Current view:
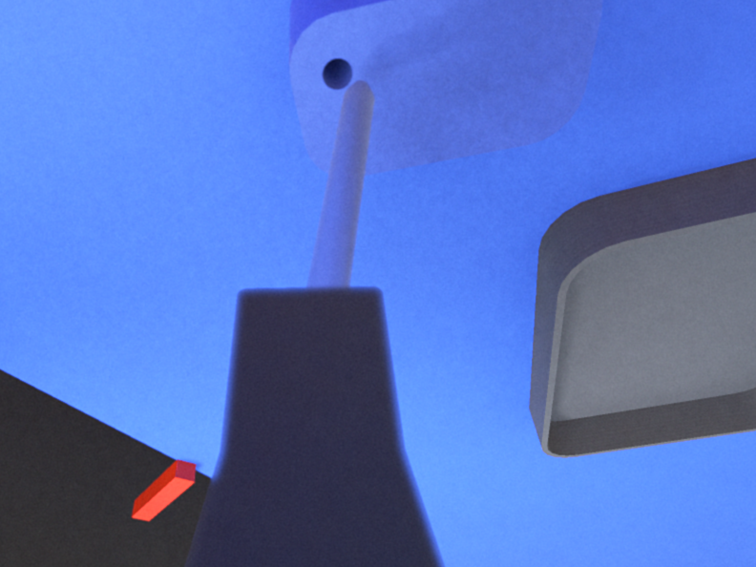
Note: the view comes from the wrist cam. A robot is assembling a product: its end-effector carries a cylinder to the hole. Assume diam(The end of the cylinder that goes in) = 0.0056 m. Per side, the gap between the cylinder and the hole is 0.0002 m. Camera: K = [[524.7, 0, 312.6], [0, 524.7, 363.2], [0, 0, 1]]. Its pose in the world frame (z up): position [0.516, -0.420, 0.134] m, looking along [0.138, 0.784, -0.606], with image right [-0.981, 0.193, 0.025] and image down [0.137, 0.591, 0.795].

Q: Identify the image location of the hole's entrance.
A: (337, 74)
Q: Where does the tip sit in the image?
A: (360, 89)
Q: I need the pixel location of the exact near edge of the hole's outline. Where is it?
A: (334, 58)
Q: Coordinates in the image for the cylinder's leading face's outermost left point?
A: (351, 90)
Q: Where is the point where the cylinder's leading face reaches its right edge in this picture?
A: (369, 88)
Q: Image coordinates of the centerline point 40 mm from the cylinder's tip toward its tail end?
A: (335, 244)
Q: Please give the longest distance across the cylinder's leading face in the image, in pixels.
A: 19 px
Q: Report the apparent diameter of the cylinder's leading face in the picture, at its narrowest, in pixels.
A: 19 px
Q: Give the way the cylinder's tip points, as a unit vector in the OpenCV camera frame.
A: [0.14, -0.83, 0.54]
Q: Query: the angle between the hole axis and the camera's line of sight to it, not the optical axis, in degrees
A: 24.1°
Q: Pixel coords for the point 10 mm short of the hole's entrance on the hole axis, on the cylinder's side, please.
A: (340, 99)
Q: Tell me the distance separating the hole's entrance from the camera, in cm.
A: 11.7 cm
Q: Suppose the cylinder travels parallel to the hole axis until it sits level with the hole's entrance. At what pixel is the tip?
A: (356, 66)
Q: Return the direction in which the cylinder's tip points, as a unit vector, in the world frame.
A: [-0.17, -0.04, -0.98]
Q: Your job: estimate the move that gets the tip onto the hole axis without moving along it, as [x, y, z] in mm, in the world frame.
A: [3.9, 0.7, 0.0]
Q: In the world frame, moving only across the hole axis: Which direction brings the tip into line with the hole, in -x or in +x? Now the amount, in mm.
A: +x, 3.9 mm
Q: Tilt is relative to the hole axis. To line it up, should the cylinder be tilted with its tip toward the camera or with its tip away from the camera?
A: Tilt it 2.0° with its tip away from the camera.
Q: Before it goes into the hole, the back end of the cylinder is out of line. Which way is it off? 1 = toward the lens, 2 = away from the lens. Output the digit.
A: 2
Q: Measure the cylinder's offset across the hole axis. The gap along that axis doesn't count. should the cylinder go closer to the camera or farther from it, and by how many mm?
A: farther from the camera, 0.7 mm
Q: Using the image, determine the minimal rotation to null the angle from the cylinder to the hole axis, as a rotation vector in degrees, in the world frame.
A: [2, -10, 0]
